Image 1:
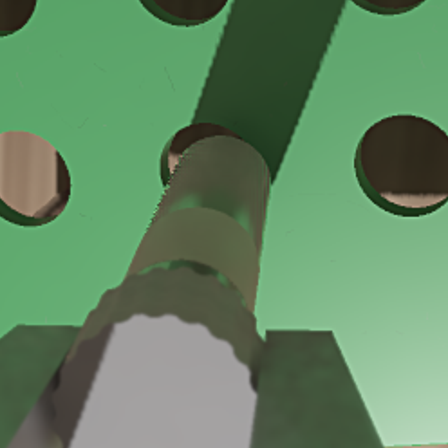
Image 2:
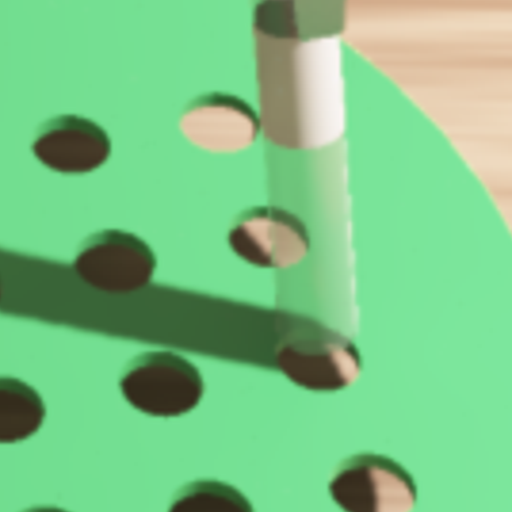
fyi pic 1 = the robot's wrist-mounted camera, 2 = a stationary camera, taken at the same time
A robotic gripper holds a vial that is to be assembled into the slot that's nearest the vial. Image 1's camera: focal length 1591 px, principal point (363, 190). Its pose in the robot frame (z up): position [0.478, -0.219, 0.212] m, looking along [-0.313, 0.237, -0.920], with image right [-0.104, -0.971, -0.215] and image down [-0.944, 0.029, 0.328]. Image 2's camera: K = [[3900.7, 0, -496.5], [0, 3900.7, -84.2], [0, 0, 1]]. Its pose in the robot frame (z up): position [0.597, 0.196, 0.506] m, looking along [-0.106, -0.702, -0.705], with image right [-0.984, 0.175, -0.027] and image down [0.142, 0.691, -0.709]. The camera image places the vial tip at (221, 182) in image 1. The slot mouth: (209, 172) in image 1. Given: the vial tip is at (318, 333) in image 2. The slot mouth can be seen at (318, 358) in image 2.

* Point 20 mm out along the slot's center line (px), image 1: (154, 230)
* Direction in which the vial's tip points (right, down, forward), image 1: [-0.03, -0.22, 0.98]
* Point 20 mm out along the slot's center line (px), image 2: (334, 274)
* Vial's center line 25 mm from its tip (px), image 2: (308, 202)
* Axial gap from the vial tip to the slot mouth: 2.9 mm
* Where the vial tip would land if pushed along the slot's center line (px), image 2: (315, 345)
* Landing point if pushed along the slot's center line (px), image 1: (228, 175)
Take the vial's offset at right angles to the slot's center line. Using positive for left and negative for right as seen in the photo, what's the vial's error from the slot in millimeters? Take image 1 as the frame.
-2.5 mm
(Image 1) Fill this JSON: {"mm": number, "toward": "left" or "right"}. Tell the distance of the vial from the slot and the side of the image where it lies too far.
{"mm": 2.5, "toward": "right"}
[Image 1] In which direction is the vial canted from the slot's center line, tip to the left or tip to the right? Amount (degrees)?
13.8° left
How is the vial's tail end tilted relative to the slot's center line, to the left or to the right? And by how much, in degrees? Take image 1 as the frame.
13.8° right
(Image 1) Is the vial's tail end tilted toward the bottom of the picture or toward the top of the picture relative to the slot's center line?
Up
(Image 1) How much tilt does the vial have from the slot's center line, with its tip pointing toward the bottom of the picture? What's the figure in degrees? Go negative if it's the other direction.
+7.2
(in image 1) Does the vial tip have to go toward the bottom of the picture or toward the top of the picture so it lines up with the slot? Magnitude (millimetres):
0.1 mm up
